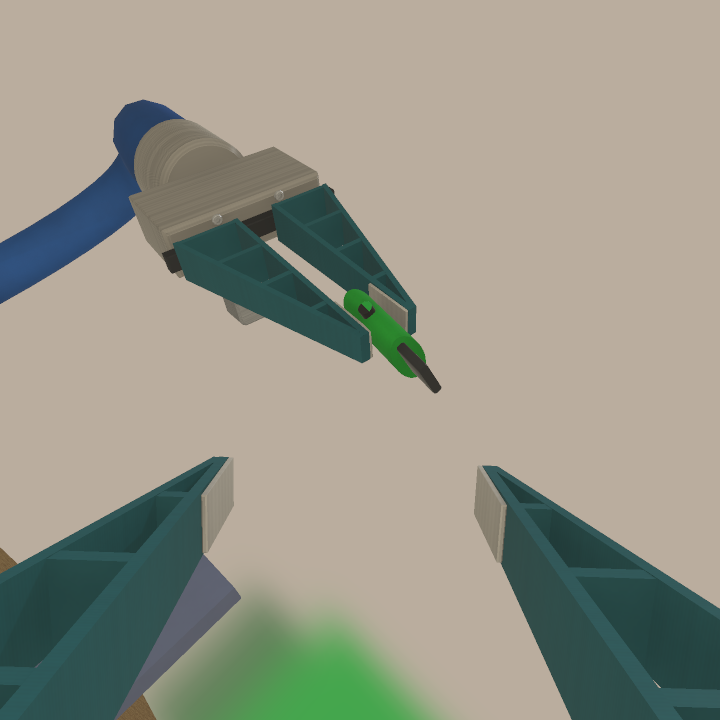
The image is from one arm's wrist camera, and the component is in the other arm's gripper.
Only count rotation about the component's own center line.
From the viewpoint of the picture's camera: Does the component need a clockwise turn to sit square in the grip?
Yes
